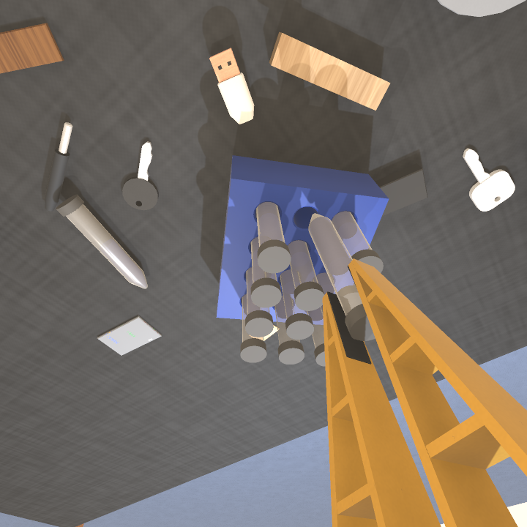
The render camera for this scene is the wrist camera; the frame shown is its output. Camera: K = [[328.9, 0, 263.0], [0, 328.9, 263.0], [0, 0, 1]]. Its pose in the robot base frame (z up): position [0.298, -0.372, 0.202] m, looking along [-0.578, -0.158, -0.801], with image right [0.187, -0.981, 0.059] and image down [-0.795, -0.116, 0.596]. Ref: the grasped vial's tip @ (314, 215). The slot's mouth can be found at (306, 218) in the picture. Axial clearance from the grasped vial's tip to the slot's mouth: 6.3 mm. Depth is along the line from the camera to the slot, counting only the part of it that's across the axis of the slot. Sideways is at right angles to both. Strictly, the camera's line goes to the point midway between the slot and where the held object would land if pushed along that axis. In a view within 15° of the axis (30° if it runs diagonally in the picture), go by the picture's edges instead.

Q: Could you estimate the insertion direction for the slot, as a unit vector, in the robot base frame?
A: [0.00, 0.00, -1.00]

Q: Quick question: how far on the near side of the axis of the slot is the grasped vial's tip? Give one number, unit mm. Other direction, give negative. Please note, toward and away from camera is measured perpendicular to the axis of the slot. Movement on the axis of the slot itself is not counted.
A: 3.6

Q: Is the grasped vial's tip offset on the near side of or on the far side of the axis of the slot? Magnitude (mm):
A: 3.6 mm to the near side

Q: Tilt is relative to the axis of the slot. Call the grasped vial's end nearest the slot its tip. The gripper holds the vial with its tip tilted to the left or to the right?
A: The tip is tilted to the left.

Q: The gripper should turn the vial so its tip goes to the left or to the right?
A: So the tip goes to the right.

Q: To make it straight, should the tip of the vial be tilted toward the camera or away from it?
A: The tip should be tilted 4° away from the camera.

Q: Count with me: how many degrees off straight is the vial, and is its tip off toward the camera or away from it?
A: 4 degrees, toward the camera.

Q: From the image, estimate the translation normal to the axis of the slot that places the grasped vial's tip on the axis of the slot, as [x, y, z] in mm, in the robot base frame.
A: [-5.6, 2.2, 0.0]

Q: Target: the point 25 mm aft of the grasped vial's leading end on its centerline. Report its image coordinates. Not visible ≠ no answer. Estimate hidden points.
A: (327, 241)

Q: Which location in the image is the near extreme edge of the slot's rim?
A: (302, 208)

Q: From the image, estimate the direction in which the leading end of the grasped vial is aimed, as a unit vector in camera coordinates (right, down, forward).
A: [-0.14, -0.63, 0.77]

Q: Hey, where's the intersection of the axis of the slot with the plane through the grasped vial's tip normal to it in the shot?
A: (308, 224)

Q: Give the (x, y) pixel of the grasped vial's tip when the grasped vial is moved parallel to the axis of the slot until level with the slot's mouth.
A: (312, 210)

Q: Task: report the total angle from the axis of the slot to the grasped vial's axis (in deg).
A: 5
